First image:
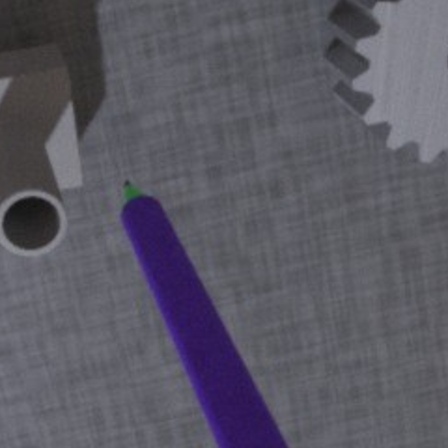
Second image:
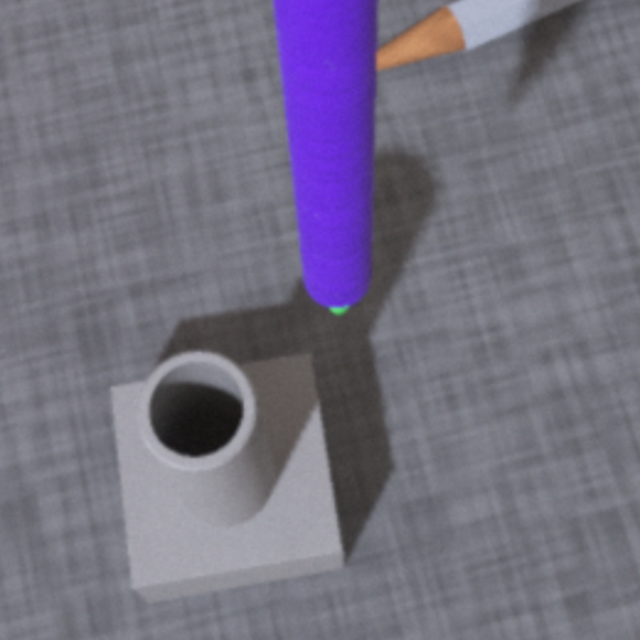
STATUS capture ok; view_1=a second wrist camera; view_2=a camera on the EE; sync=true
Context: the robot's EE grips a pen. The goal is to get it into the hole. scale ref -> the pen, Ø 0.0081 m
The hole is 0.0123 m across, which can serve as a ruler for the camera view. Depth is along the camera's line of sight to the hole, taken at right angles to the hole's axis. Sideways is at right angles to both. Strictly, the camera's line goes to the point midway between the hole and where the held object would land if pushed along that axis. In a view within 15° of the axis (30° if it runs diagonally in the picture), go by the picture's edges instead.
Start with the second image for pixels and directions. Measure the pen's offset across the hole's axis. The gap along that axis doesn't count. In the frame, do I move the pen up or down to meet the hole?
down
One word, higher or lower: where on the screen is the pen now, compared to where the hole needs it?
higher
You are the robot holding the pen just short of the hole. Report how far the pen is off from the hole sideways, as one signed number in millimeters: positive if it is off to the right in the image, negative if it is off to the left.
+18.4 mm
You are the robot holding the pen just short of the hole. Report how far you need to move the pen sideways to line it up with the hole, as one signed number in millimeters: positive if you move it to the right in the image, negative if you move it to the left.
-18.4 mm
